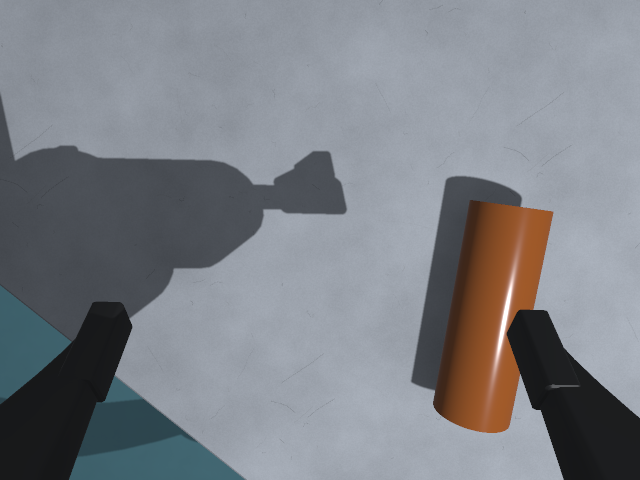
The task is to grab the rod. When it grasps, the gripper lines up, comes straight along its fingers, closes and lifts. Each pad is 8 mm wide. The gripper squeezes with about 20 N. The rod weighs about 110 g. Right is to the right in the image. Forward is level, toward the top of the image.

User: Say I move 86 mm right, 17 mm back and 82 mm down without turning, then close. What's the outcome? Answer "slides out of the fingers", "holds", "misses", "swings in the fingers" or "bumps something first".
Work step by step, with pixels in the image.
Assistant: Open fingertips: [395, 298] and [622, 302]
Their height above the table: 42 mm
Way in: clear.
Between the pads: nothing. They close 2 mm short of it.
Answer: misses
